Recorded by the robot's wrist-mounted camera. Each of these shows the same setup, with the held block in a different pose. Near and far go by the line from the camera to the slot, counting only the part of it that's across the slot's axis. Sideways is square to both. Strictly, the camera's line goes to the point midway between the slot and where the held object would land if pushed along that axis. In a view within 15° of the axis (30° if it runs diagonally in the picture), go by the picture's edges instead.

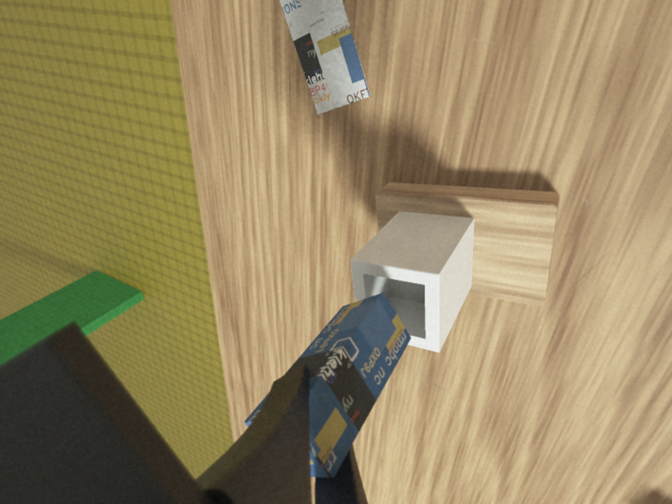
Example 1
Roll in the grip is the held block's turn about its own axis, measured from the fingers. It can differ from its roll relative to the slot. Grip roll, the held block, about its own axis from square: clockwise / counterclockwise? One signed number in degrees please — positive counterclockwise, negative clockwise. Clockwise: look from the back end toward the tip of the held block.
0
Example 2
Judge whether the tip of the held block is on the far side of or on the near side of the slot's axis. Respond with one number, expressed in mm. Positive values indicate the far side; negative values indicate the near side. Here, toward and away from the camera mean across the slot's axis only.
2
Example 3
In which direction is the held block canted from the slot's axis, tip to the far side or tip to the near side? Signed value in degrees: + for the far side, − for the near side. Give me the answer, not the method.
1
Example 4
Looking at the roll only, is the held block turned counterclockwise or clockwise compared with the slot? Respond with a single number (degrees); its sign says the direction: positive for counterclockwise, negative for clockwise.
29
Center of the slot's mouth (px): (394, 306)

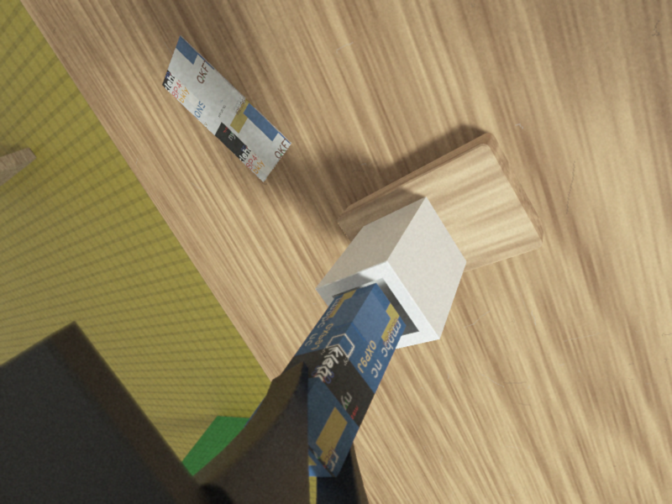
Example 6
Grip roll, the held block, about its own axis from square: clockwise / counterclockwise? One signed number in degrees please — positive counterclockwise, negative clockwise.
0
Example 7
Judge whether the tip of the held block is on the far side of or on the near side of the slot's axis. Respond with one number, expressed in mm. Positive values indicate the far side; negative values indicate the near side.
-1
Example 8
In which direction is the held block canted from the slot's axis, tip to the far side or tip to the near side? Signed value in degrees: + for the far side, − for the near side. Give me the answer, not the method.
0
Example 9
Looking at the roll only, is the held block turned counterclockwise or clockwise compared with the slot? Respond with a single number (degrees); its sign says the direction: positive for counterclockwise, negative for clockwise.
0
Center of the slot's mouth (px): (374, 313)

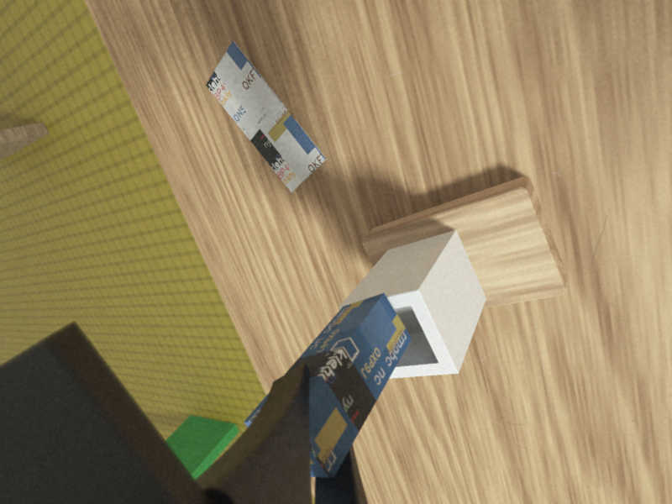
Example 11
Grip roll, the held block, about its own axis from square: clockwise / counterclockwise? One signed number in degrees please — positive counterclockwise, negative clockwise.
0
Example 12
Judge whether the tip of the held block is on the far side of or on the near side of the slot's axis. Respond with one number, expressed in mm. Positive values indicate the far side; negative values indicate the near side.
-3
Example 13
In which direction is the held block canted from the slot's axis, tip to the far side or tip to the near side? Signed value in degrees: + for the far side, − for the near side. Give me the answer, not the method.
0
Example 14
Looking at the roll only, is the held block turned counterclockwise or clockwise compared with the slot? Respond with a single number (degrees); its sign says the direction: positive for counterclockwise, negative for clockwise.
5
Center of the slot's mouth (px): (395, 339)

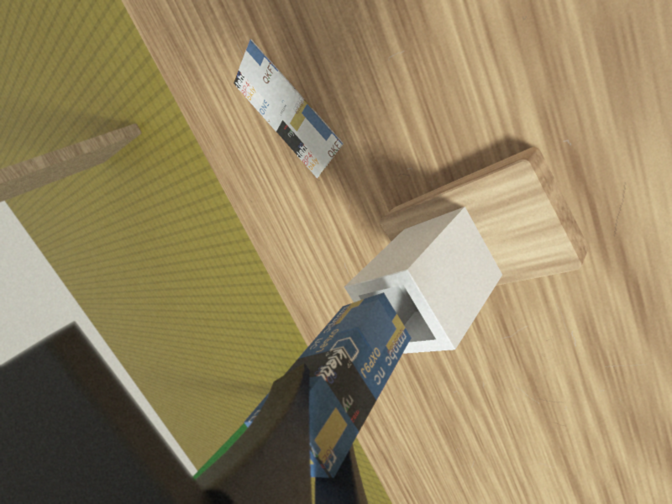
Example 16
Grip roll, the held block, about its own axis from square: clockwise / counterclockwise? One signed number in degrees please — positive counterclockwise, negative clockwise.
0
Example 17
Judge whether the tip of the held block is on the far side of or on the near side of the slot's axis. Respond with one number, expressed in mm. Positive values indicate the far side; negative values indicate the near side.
-3
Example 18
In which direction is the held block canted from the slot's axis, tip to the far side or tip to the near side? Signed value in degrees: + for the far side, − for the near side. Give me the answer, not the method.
10
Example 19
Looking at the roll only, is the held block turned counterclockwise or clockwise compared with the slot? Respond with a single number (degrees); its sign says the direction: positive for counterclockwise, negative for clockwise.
0
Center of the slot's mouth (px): (395, 316)

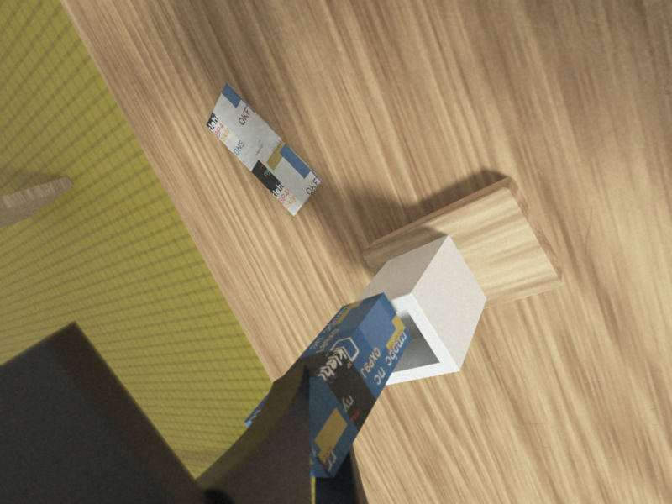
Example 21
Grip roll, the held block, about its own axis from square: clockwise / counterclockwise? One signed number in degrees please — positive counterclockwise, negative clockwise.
0
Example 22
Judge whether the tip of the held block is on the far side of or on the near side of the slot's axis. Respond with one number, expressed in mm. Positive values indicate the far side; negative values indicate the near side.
-10
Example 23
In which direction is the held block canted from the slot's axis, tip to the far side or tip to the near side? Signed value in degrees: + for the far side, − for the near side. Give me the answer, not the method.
0
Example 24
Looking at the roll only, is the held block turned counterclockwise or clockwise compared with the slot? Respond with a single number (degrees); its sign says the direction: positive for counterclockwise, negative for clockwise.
-2
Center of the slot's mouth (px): (397, 343)

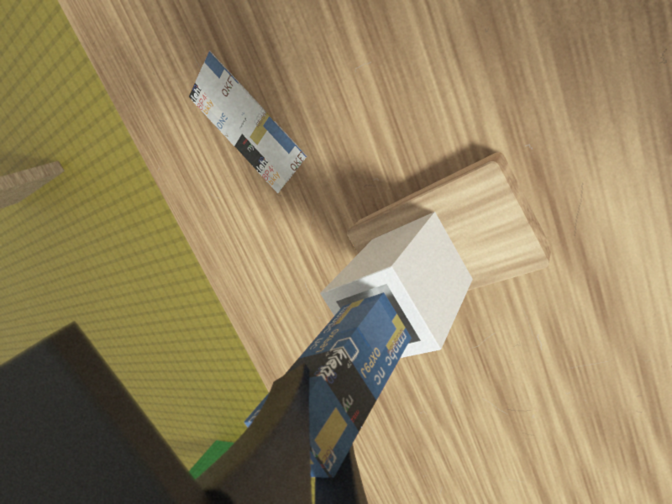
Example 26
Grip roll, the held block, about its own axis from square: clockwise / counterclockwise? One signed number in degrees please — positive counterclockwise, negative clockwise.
0
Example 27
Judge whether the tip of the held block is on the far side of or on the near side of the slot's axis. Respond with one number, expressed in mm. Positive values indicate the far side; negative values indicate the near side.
0
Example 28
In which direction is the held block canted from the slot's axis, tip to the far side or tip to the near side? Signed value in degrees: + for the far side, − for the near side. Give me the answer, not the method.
0
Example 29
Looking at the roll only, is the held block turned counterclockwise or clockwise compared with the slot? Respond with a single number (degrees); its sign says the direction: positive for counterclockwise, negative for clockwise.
0
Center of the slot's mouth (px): (376, 320)

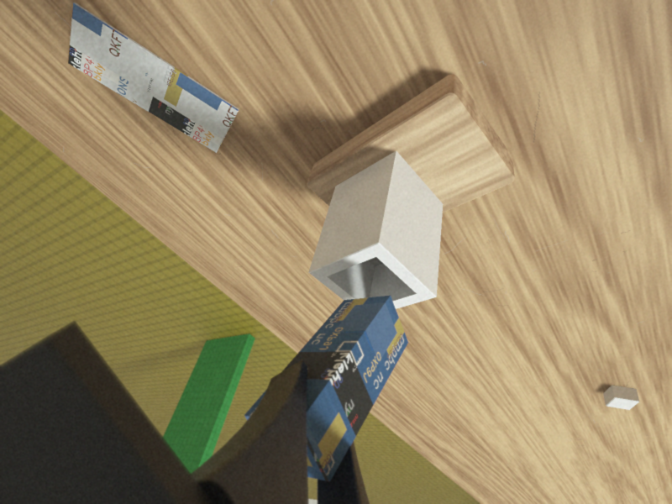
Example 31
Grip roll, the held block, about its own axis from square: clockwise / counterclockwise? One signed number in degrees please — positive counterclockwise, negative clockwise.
-12
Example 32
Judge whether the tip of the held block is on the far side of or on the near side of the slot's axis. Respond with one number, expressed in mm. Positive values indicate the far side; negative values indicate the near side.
5
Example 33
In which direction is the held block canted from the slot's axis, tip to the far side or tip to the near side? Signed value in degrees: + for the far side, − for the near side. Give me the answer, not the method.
19
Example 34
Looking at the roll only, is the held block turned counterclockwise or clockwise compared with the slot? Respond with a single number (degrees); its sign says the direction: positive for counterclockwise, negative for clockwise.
-12
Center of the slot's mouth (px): (371, 285)

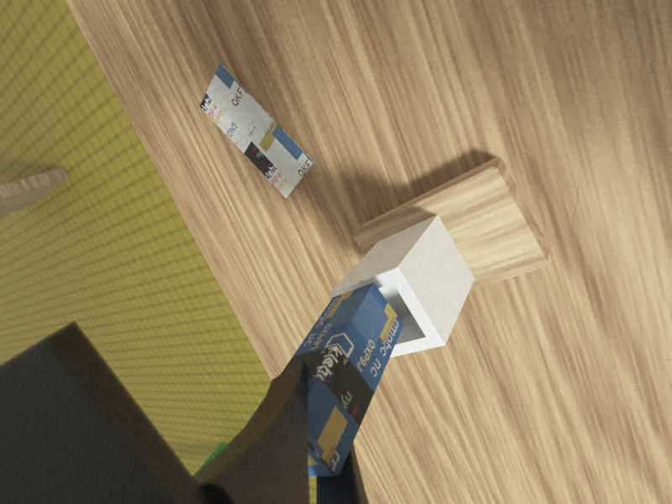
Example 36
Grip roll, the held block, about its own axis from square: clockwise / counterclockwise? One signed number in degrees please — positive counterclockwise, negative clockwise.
0
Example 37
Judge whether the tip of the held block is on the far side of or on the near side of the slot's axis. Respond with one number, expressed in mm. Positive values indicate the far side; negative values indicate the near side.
-8
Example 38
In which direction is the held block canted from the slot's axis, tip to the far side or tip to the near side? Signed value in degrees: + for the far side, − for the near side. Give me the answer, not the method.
-2
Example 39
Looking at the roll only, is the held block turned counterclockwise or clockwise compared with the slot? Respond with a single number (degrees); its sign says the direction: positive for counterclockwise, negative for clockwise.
-1
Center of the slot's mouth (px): (384, 318)
